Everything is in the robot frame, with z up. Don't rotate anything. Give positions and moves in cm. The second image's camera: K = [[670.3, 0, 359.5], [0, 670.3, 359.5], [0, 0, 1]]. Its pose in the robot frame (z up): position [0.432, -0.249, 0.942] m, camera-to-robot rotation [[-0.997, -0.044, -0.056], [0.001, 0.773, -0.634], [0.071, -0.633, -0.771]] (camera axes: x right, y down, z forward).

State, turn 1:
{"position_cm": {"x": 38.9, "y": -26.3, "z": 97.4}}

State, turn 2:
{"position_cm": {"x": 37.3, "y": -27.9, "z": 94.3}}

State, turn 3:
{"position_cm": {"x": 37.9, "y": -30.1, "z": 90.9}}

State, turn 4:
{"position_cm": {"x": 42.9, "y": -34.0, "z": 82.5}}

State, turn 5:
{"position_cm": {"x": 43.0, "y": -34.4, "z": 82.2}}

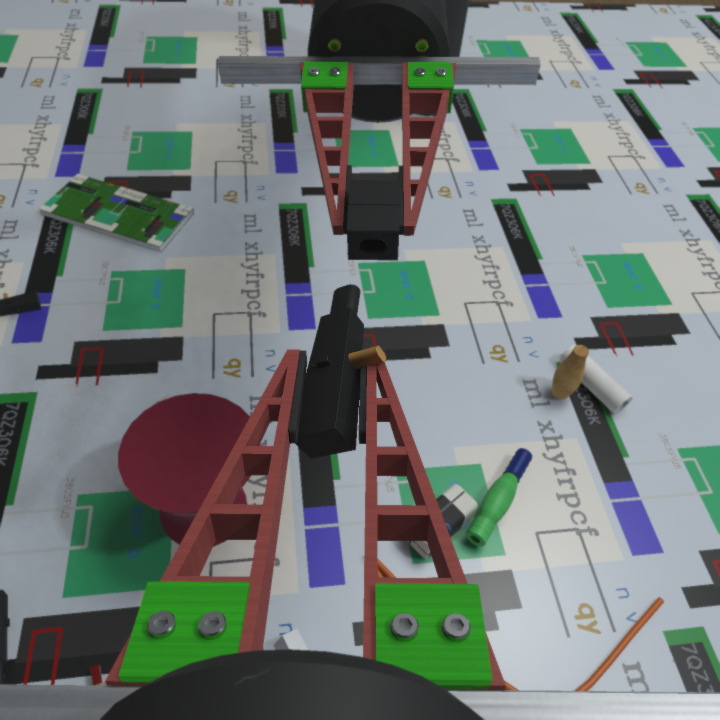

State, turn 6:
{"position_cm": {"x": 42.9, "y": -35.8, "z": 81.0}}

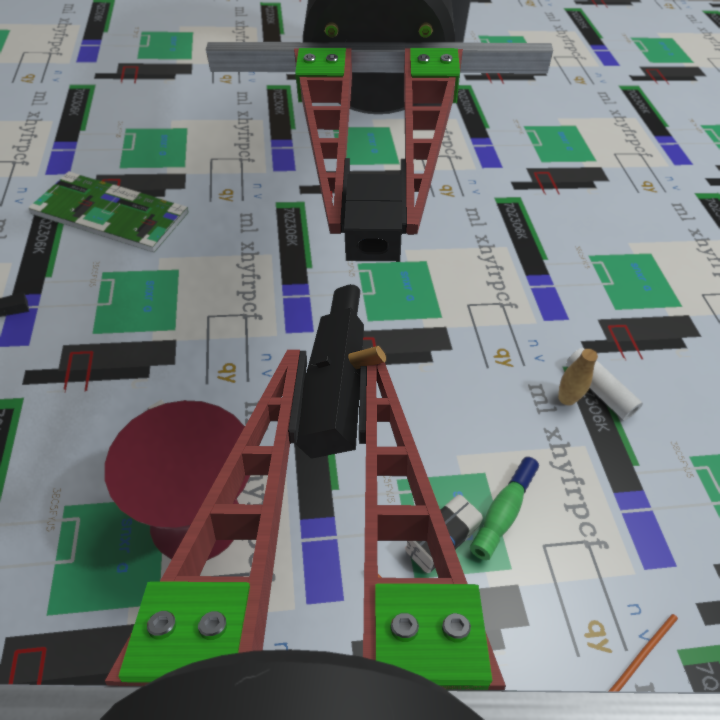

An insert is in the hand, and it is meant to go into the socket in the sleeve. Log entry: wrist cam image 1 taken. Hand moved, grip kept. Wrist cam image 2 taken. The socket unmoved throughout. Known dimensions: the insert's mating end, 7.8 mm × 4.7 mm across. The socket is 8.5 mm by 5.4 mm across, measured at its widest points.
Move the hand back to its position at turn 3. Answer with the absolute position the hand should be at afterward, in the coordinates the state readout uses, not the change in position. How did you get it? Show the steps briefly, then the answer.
Now at {"x": 42.9, "y": -35.8, "z": 81.0}
Move by {"x": -5.0, "y": 5.7, "z": 9.9}
x: 42.9 - 5.0 = 37.9
y: -35.8 + 5.7 = -30.1
z: 81.0 + 9.9 = 90.9
So: {"x": 37.9, "y": -30.1, "z": 90.9}
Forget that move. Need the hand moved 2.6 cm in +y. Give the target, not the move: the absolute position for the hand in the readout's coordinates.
{"x": 42.9, "y": -33.2, "z": 81.0}
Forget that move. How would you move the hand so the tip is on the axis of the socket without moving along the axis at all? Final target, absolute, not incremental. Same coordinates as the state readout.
{"x": 42.2, "y": -35.8, "z": 81.2}
